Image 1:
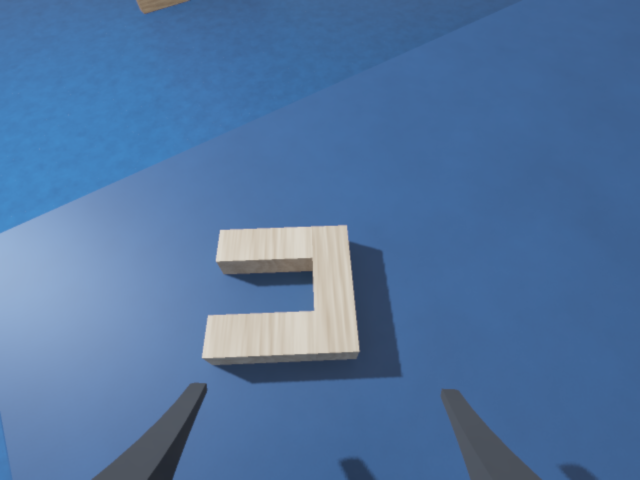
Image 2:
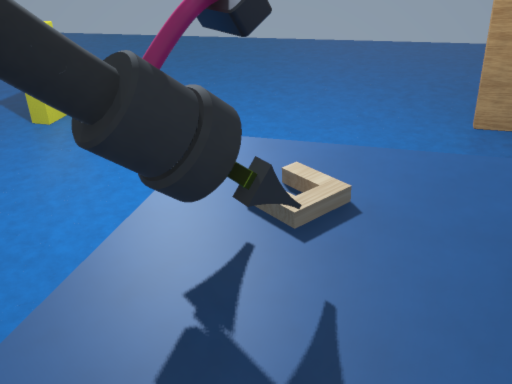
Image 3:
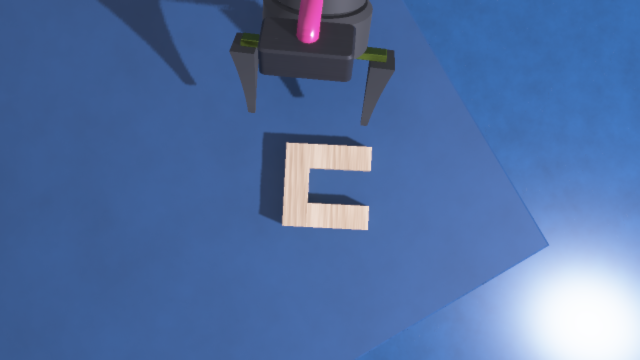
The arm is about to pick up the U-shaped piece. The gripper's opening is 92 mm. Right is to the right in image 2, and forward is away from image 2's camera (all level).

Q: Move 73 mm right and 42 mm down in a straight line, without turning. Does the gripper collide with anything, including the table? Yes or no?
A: Yes
